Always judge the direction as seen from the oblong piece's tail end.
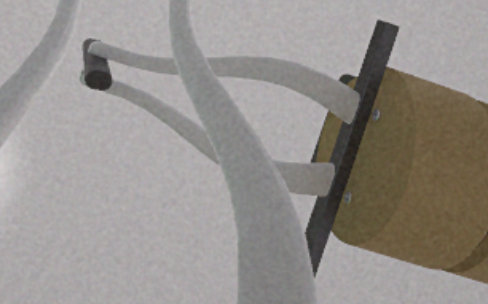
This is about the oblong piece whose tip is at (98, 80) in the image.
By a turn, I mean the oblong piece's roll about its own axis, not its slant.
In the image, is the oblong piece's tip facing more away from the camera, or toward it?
toward
